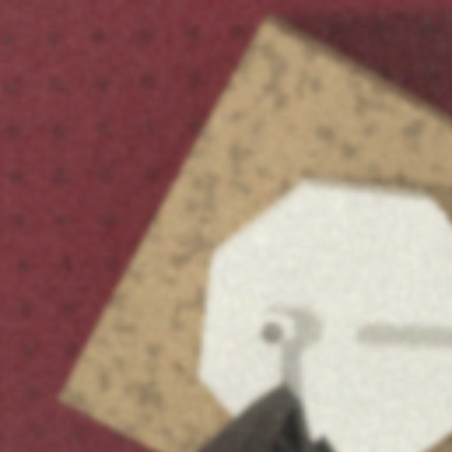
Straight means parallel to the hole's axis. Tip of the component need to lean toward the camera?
No
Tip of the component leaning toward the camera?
Yes
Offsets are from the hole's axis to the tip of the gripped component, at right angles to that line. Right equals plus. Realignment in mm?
-2.7 mm
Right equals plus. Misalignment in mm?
2.7 mm
